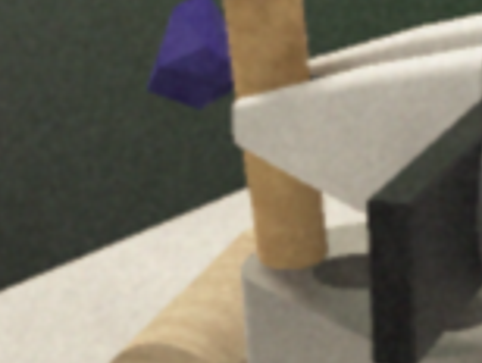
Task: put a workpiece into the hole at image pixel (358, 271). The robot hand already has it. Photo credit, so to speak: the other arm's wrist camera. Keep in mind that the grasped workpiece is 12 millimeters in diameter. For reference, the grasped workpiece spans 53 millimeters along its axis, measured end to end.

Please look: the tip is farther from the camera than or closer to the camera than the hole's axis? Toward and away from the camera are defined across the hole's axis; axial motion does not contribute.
farther
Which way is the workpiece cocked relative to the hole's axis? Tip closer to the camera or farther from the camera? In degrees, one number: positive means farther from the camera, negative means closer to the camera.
7
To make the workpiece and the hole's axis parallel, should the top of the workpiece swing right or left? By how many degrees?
right, 3 degrees
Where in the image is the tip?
(293, 251)
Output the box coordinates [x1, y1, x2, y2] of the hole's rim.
[312, 253, 404, 289]
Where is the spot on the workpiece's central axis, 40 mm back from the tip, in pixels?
(266, 33)
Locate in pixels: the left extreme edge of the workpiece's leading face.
(257, 255)
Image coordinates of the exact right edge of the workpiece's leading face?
(328, 248)
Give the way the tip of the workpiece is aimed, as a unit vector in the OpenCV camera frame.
[0.00, 0.86, 0.51]
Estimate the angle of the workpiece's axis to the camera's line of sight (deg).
61 degrees
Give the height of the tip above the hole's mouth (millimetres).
2 mm
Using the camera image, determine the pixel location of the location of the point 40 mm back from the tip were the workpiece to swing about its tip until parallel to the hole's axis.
(280, 23)
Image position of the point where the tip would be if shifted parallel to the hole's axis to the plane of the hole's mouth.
(293, 261)
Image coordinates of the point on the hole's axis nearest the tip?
(358, 260)
